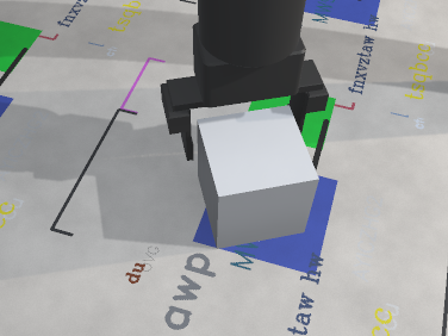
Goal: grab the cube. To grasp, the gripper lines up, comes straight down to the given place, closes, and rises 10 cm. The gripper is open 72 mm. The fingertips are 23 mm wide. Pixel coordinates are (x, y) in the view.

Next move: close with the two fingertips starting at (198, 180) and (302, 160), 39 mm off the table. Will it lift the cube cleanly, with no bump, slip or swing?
Yes.
